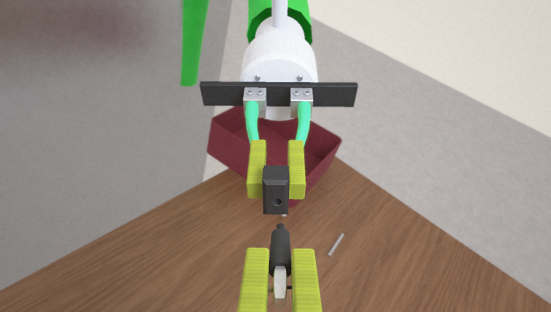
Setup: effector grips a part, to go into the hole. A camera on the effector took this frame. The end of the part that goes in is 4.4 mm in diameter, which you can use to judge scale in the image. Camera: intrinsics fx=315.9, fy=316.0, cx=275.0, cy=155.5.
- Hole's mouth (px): (277, 202)
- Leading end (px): (280, 226)
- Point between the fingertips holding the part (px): (280, 261)
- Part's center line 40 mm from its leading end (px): (280, 292)
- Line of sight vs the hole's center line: 42 degrees
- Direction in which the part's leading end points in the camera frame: [0.02, -0.50, 0.86]
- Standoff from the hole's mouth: 20 mm
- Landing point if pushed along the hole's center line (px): (280, 200)

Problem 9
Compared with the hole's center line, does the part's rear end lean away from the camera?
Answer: No

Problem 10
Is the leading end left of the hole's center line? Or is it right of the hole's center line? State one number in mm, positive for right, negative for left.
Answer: +2

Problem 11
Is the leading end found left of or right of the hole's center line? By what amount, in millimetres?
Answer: Right, 2 mm

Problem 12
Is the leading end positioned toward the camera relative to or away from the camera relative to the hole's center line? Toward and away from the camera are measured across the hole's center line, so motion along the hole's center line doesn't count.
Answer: Toward

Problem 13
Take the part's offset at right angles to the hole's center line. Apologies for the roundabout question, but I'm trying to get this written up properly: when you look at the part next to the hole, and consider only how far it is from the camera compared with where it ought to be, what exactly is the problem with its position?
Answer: It's too close to the camera
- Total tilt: 4 degrees
